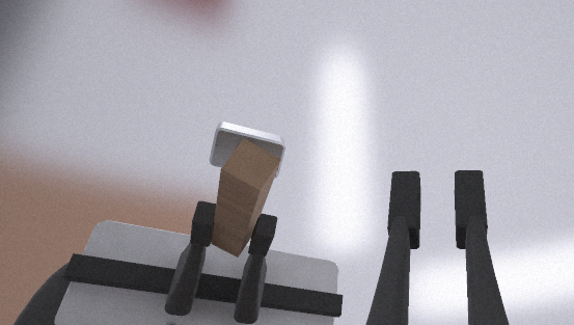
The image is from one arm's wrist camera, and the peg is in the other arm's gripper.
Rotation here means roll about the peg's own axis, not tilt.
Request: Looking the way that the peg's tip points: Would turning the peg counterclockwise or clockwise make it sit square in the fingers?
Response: clockwise
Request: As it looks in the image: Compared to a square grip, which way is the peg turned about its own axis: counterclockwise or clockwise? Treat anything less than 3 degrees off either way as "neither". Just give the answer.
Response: clockwise
